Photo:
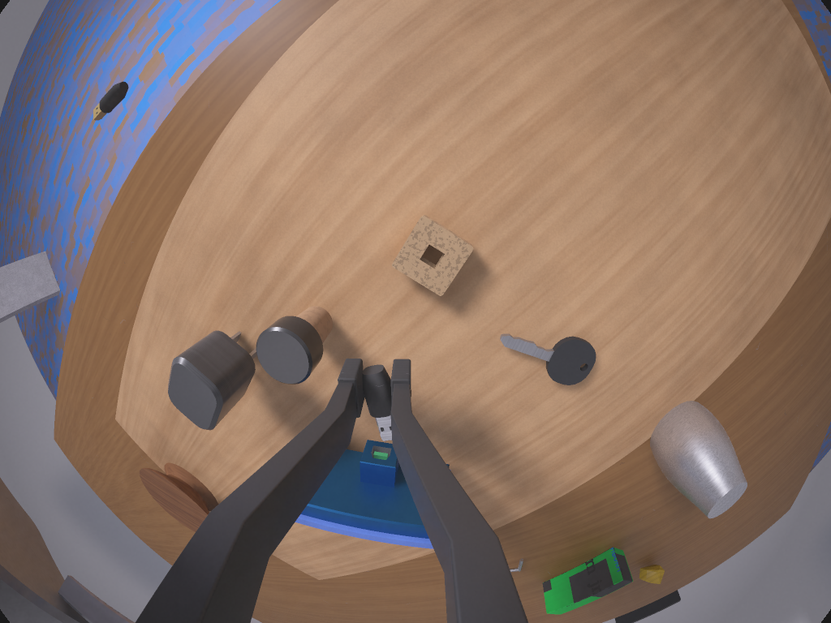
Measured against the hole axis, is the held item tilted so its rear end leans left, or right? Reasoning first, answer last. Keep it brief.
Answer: Tip at [390, 435]
20 mm back along its center line: [379, 392]
If it were straight, that would be at [393, 395]
The difference has a component of 14.6 px left
At about 2.74 px/mm, that's 14.6 / 2.74 = 5.3 mm
Its rear end leans asin(5.3 / 20) = 15° that way, so its tip points right
Answer: left

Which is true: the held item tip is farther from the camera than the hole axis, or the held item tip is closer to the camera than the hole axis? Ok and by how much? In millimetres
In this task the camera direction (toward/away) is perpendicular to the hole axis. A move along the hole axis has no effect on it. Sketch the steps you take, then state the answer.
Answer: Tip at [390, 435], hole at [380, 452]
Gap along the axis ≈ 22.1 mm
Pushed straight in, it lands at [388, 470]
Its miss has a component of 17.0 px closer to the camera
Scale that way ≈ 1.59 px/mm
Offset = 17.0 / 1.59 = 10.7 mm
Answer: closer, 10.7 mm

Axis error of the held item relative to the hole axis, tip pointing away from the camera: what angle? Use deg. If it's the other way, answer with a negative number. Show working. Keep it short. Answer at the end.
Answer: Tip at [390, 435]
20 mm back along its center line: [379, 392]
If it were straight, that would be at [393, 395]
The difference has a component of 4.4 px farther from the camera
At about 1.59 px/mm, that's 4.4 / 1.59 = 2.8 mm
Its rear end leans asin(2.8 / 20) = 8° that way, so its tip points closer to the camera
Answer: -8
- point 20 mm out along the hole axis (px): [382, 421]
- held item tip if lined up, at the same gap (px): [382, 417]
